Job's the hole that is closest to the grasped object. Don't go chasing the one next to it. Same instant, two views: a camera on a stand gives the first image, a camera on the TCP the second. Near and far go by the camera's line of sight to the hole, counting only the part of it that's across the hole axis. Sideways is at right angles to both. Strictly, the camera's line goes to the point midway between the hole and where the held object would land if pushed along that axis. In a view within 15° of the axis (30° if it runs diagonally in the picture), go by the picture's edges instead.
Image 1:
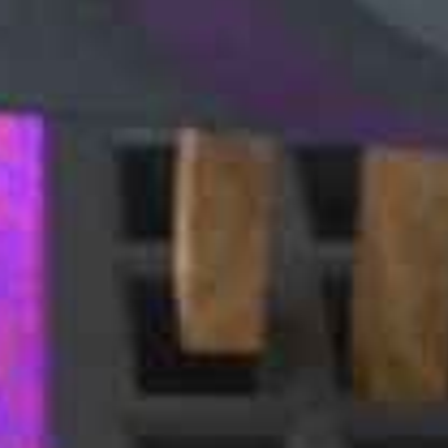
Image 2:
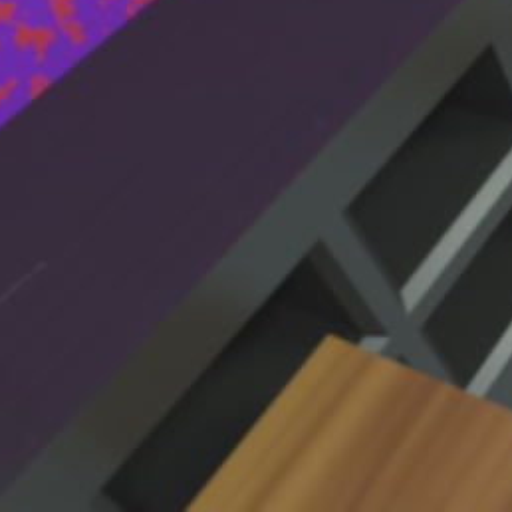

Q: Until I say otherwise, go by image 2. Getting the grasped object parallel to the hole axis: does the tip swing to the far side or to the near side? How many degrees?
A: 0°
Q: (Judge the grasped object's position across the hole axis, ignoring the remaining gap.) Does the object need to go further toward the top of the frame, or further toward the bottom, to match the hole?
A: Further toward the top
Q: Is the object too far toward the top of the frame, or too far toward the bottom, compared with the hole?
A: Too far toward the bottom
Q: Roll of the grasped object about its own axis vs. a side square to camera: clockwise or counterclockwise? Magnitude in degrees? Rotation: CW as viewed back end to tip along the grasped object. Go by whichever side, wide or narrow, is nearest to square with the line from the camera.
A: clockwise, 13°
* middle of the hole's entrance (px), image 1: (202, 324)
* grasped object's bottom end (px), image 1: (217, 304)
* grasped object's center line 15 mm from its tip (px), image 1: (222, 186)
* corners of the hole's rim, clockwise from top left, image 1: (127, 263), (263, 263), (282, 389), (136, 389)
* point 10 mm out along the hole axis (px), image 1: (205, 247)
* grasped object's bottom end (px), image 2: (278, 438)
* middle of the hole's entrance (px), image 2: (258, 409)
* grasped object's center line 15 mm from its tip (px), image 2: (385, 491)
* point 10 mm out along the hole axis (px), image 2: (327, 442)
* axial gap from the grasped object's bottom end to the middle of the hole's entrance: 3.3 mm
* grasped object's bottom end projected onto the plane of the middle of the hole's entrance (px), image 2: (256, 427)
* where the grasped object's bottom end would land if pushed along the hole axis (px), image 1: (215, 330)
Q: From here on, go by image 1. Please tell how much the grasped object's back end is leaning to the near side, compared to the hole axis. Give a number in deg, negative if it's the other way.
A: 0
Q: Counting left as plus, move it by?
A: 1.5 mm
